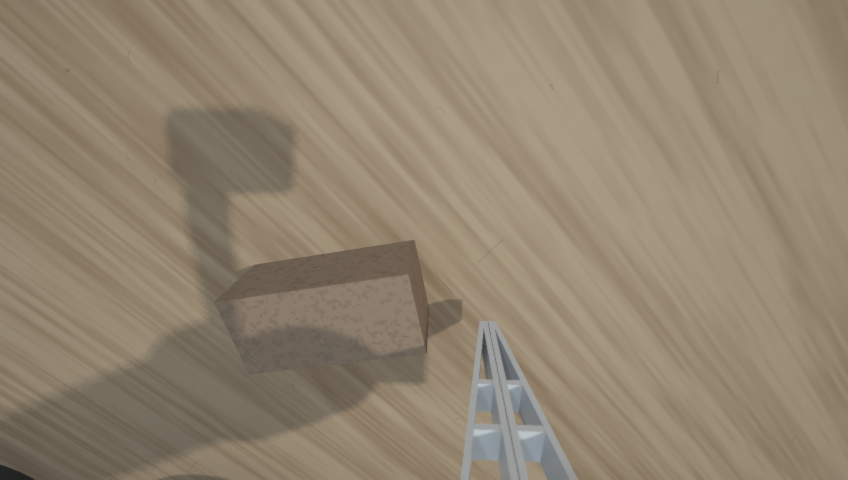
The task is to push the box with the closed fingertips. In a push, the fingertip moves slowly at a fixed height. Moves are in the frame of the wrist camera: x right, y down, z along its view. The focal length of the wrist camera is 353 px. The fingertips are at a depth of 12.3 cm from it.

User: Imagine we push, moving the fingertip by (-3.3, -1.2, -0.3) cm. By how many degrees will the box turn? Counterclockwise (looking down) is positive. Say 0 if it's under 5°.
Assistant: 6
